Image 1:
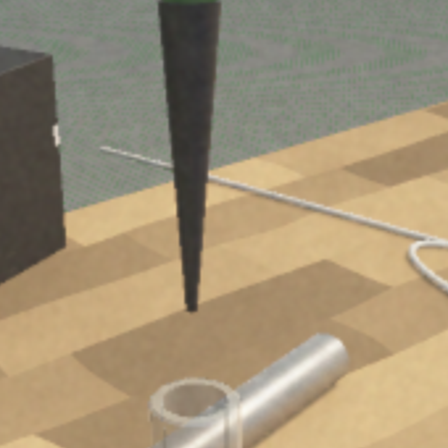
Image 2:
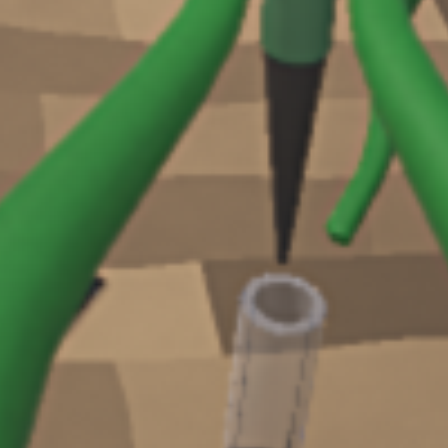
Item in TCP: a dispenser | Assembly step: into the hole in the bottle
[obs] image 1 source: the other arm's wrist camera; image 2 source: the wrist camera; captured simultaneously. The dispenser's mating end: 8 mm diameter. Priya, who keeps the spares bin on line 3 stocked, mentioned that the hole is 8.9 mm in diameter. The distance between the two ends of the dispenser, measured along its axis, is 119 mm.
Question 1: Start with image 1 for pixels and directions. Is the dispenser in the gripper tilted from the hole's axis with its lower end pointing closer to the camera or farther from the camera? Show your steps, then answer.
If it were straight, the dispenser would be seen about 63° from end-on
It's seen about 70° from end-on
Its rear end leans 70 - 63 = 7° farther from the camera, so its lower end points closer to the camera
Answer: Closer
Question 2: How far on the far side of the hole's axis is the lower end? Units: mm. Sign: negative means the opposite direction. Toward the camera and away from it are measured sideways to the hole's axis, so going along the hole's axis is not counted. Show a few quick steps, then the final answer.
Image 1: lower end at x=191, y=310, hole at x=194, y=400
Image 2: lower end at x=282, y=261, hole at x=283, y=302
Let g be the gap along the axis, d the offset away from image 1's camera, and s the offset to the right in image 1
s ≈ -0.1 mm
In image 1 it looks 12.1 mm out along the axis: 0.85 g + 0.52 d = 12.1
In image 2 it looks 5.9 mm out along the axis: 0.69 g - 0.68 d + 0.24 s = 5.9
Solving: g = 12.1 mm, d = 3.5 mm
Answer: 3.5
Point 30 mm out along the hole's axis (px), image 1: x=190, y=195
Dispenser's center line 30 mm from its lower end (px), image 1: x=190, y=88
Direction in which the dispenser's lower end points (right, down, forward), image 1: [0.00, 0.95, 0.32]
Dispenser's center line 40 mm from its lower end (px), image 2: x=295, y=51
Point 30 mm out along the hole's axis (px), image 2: x=307, y=152
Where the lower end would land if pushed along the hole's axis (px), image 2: x=274, y=317
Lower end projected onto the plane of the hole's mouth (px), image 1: x=193, y=386
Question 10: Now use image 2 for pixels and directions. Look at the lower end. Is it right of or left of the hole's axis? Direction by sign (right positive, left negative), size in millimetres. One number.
-1.1
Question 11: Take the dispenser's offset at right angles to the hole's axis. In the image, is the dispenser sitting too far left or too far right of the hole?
Left
